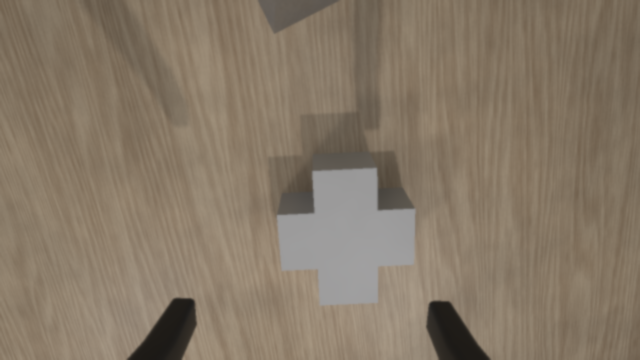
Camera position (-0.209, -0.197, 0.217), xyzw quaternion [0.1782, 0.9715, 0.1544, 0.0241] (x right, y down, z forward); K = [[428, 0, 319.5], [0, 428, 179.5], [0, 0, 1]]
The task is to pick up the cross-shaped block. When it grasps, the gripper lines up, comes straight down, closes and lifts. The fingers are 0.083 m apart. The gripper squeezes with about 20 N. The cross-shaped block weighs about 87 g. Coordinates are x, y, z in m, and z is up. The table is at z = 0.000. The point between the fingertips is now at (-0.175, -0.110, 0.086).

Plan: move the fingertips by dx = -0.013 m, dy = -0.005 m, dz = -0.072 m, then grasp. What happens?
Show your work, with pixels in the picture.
Open fingertips: (251, 211) and (413, 214)
Their height above the table: 0.014 m
Way in: clear.
The fingers overlap it by 0.017 m from their tips.
Width at the pads: 0.065 m
Once gripped, the pads press on it about 5° from head-on.
Weight: about 87 g
Center of mass: (344, 227), 0.008 m horizontally from the middle of where it's gripped
The pads can hold that.
Answer: It's held firmly, and lifts cleanly.

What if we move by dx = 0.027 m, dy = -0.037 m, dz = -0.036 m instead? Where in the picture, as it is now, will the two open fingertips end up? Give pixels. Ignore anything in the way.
(121, 211) and (319, 214)

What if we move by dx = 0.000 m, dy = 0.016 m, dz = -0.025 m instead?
(228, 307) and (423, 309)

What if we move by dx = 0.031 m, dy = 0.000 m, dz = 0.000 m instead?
(118, 339) and (345, 342)

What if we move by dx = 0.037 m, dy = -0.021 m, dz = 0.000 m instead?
(75, 298) and (310, 301)

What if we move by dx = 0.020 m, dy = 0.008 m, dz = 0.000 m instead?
(157, 347) and (382, 349)

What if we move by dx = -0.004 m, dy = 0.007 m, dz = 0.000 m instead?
(215, 325) and (443, 328)

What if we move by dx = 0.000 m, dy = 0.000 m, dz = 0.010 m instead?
(188, 331) and (434, 333)

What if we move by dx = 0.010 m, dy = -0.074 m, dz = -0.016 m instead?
(89, 124) and (328, 128)
